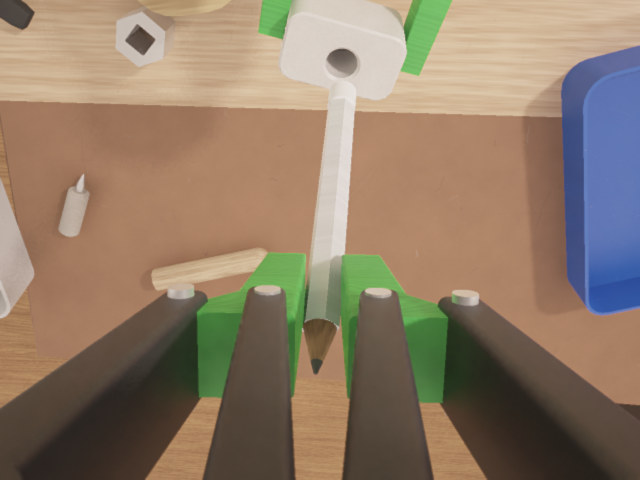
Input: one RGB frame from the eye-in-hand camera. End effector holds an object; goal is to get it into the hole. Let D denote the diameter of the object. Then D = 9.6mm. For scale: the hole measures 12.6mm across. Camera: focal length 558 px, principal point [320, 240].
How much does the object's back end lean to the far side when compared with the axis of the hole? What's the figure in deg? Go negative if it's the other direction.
1
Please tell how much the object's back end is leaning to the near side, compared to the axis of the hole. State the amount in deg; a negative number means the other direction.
-1
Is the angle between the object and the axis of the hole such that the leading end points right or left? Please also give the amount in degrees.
2° right
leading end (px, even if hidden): [342, 90]
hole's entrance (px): [341, 65]
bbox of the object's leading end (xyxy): [332, 81, 353, 99]
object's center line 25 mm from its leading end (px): [338, 133]
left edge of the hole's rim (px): [325, 64]
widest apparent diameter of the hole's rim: 32 px
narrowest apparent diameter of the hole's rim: 29 px
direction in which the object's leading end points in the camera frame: [0.08, -0.74, 0.67]
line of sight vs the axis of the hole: 29°
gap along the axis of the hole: 21.4 mm
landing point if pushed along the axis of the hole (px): [343, 60]
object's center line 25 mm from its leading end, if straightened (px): [342, 132]
